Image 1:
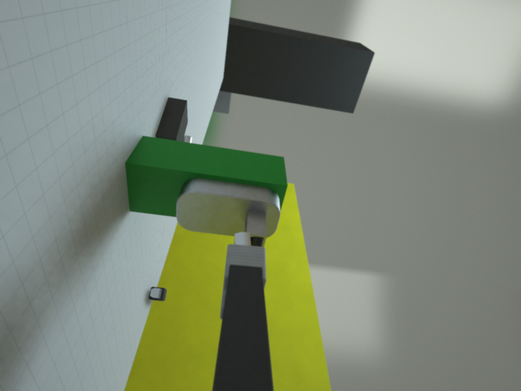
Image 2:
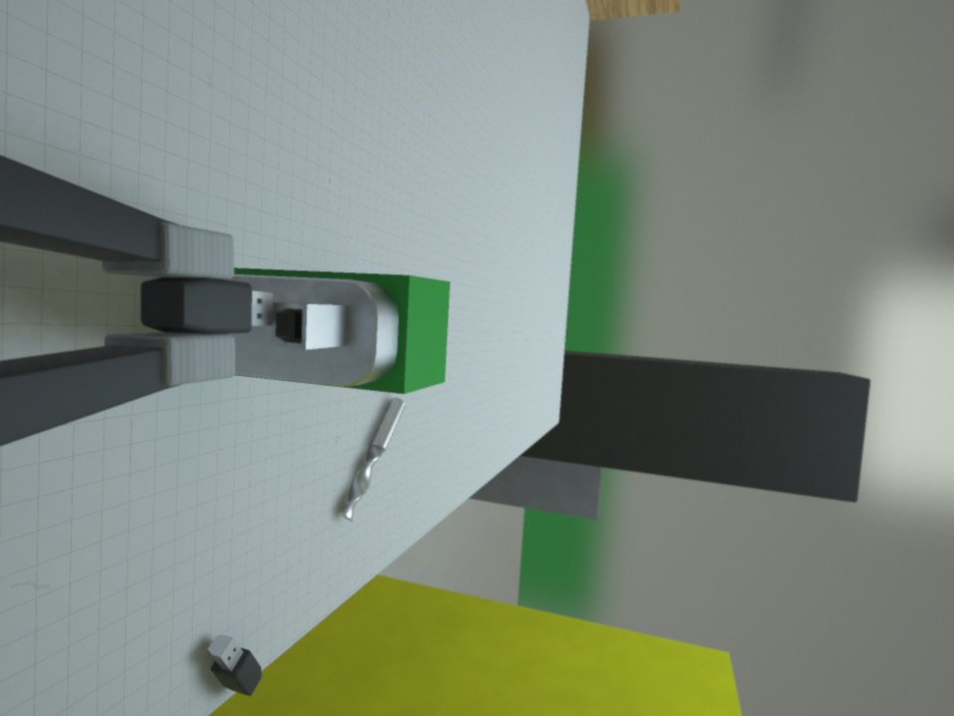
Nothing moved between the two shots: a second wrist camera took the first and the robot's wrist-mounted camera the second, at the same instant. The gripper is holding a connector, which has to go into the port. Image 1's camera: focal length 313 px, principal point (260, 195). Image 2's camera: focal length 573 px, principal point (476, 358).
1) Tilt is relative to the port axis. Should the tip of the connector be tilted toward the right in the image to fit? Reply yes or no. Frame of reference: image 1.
yes
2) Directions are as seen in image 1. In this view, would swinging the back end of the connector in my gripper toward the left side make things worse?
No
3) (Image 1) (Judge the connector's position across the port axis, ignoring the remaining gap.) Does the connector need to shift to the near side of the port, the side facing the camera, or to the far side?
far
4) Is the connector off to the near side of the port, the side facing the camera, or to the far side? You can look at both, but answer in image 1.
near
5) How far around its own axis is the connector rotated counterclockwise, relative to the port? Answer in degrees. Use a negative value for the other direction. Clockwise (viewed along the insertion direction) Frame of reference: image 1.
2
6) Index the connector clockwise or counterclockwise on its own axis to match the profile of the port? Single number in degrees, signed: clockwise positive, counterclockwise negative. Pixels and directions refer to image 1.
2
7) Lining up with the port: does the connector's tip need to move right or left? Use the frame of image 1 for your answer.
right
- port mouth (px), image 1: (255, 242)
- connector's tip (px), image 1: (241, 237)
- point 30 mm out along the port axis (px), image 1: (254, 291)
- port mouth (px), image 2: (288, 325)
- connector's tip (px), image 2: (259, 309)
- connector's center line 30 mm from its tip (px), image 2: (169, 304)
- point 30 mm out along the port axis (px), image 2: (193, 327)
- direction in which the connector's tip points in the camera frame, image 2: [0.23, -0.05, 0.97]
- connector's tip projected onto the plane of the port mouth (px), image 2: (263, 309)
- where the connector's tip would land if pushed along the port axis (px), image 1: (241, 235)
